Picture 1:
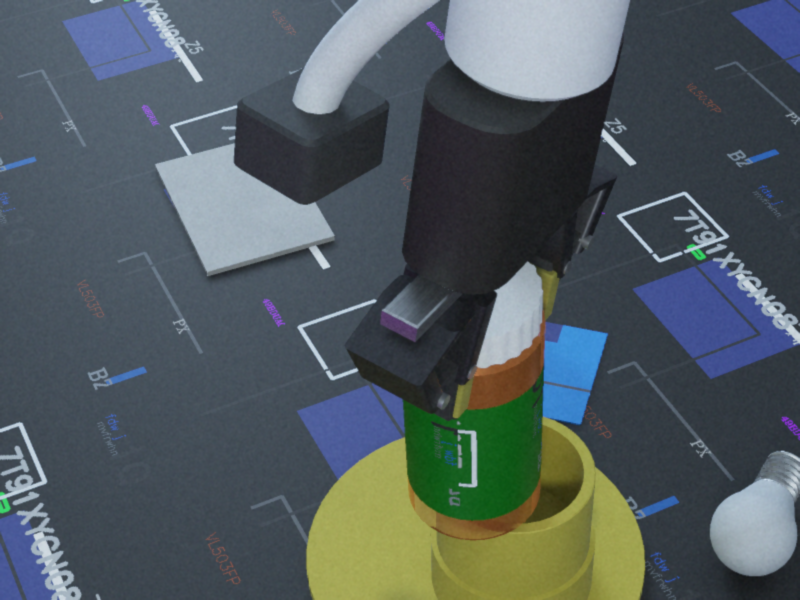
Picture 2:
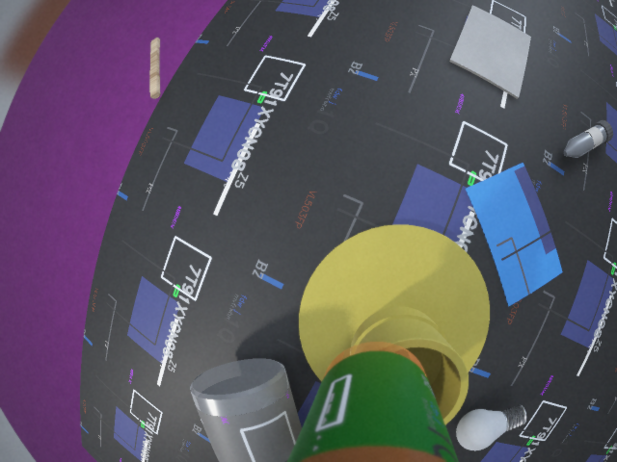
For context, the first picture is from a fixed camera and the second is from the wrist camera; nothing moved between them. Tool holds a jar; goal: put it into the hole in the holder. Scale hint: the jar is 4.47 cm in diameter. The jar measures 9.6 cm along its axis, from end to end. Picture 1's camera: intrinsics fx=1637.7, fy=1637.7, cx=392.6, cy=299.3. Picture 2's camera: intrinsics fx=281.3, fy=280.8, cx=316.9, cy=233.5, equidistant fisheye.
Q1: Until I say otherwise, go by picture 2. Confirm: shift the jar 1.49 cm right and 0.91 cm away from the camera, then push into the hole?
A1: Not yet. Swing the jar's tail end 2.1° right, pivoting on its leading end. Then make that move, and guide it straight in.
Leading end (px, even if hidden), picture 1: [474, 490]
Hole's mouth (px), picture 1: [515, 470]
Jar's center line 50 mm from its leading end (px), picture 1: [472, 392]
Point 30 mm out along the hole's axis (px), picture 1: [518, 410]
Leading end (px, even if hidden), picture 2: [374, 386]
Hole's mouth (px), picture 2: [410, 394]
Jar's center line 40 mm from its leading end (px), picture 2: [373, 443]
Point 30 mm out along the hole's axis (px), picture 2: [422, 433]
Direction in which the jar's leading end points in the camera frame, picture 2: [0.19, 0.05, 0.98]
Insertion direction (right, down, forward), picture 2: [0.15, 0.05, 0.99]
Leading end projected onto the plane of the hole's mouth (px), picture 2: [374, 385]
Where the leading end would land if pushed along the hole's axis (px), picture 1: [474, 492]
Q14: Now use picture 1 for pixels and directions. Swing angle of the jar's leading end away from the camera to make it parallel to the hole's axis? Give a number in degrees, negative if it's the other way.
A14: -1.9
